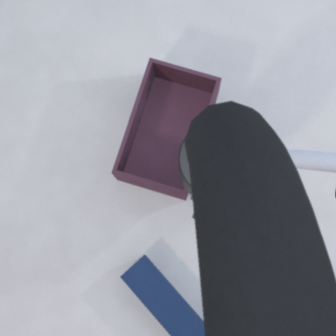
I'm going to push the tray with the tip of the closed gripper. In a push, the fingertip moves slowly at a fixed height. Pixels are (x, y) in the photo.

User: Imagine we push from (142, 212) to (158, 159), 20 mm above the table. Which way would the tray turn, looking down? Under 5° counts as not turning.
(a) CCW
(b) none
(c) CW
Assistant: b
